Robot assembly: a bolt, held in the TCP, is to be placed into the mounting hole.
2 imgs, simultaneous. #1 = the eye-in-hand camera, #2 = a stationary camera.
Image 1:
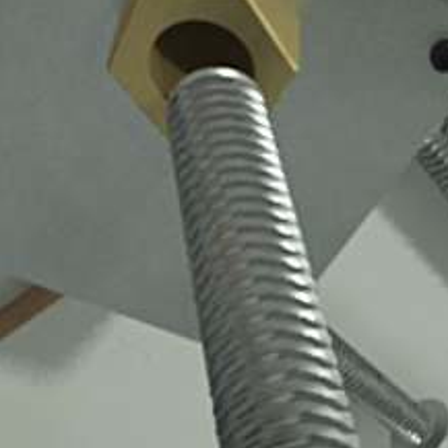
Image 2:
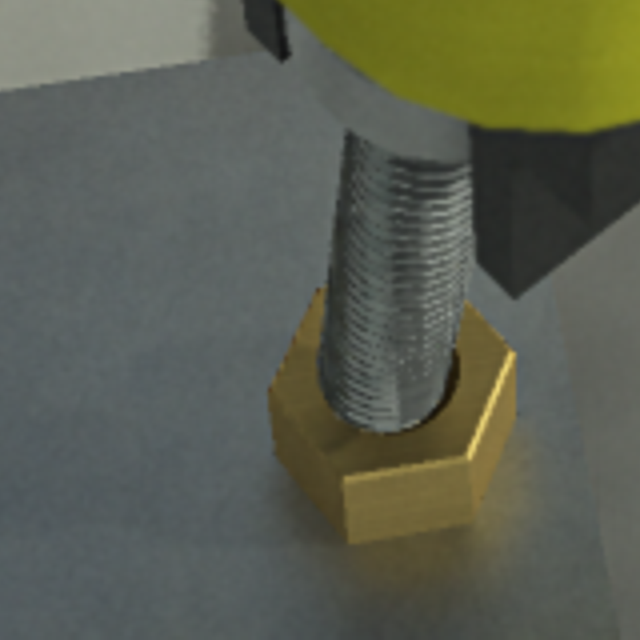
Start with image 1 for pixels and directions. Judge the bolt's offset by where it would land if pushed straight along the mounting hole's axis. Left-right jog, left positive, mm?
2.2 mm

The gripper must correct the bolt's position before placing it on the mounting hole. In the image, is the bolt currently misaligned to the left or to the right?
To the right

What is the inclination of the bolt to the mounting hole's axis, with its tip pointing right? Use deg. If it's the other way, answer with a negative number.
-11

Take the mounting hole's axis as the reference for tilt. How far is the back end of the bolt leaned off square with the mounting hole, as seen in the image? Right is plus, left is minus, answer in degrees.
11°

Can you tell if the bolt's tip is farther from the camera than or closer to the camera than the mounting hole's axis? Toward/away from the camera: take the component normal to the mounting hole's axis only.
farther
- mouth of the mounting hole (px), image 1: (202, 70)
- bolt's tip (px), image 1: (216, 110)
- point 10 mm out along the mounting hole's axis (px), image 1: (194, 120)
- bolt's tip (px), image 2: (382, 370)
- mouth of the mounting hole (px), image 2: (391, 370)
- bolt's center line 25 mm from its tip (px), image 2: (402, 257)
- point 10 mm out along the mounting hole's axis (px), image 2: (386, 311)
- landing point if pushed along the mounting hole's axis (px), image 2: (384, 398)
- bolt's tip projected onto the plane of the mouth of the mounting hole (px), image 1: (219, 87)
